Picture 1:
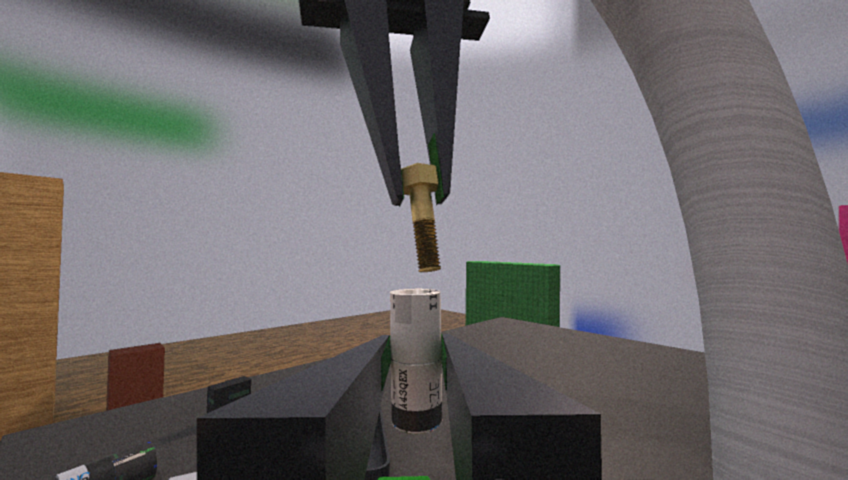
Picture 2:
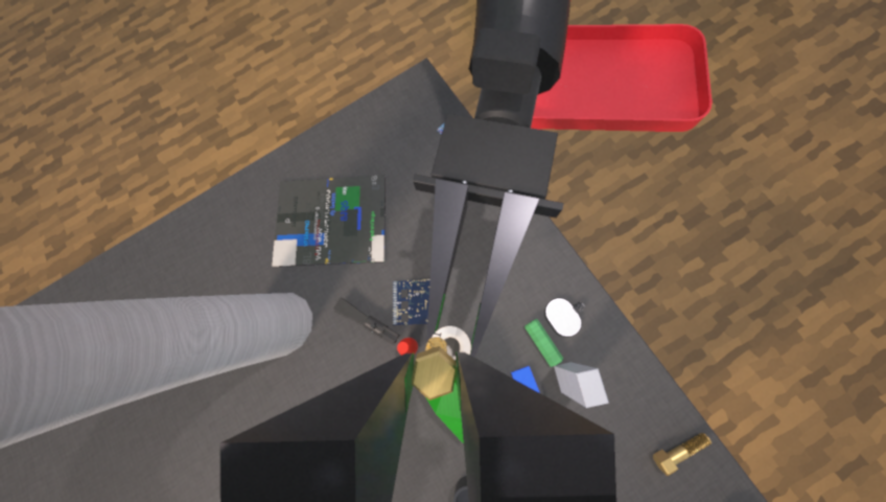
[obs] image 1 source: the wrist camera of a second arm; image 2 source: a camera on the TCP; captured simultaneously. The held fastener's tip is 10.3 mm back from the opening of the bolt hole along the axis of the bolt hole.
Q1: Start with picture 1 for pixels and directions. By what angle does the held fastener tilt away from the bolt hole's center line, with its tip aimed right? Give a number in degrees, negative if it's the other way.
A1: 6.1
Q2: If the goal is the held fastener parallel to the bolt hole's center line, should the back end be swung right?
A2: yes
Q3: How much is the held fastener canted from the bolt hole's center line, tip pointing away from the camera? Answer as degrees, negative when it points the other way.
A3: -11.4
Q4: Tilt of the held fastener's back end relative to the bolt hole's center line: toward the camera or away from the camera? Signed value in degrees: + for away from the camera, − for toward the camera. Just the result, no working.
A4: 11.4
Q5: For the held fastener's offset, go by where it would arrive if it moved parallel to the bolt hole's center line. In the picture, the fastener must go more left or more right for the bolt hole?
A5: More left
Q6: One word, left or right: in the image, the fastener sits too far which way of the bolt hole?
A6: right
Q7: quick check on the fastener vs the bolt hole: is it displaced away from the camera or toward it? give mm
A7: away from the camera, 1.0 mm
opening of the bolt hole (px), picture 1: (415, 291)
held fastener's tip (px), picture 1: (429, 270)
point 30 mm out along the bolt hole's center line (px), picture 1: (414, 231)
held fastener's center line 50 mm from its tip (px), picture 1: (418, 177)
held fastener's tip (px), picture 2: (436, 346)
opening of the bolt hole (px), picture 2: (450, 347)
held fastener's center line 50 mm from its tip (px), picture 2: (434, 373)
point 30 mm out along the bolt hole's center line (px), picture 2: (447, 348)
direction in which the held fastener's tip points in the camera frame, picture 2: [0.00, 0.02, 1.00]
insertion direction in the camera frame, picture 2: [0.06, 0.24, 0.97]
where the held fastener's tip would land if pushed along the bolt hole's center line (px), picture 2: (437, 346)
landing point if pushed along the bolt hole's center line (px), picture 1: (430, 291)
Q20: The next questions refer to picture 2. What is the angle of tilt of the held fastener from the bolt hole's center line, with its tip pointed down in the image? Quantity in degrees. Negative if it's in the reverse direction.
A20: -12.4
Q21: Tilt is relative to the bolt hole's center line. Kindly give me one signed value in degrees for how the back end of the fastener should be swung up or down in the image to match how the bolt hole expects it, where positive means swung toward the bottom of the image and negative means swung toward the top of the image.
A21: -12.4°
